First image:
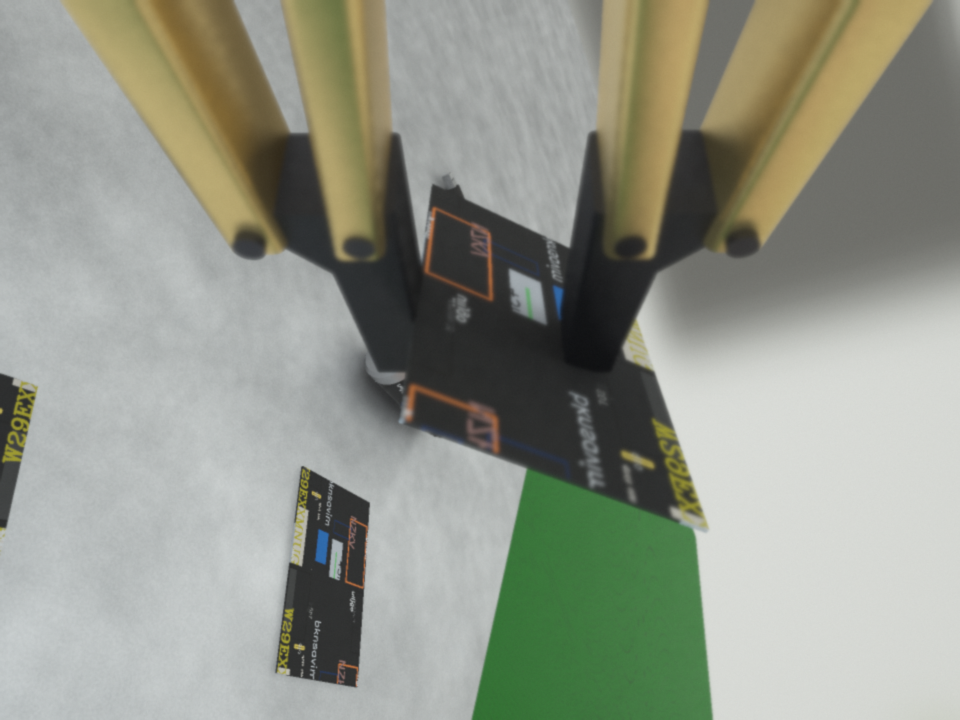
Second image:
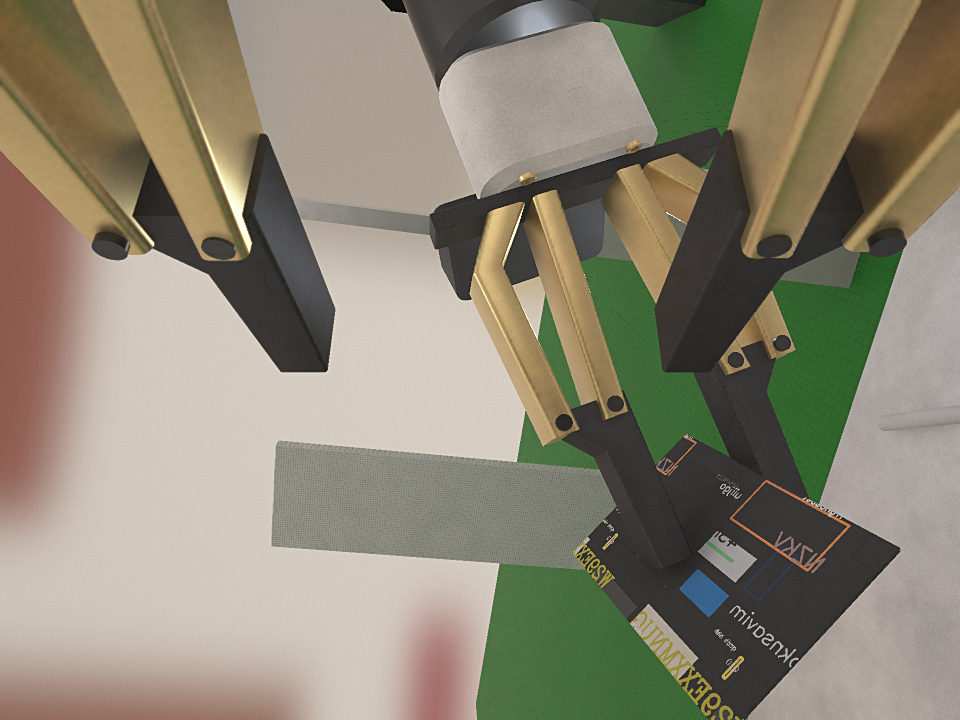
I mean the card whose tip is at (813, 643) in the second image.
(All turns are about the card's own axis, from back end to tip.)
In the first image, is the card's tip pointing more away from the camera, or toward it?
Away

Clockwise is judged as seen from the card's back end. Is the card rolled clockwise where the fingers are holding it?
Yes

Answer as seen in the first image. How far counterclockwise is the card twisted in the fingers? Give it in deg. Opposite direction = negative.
-27
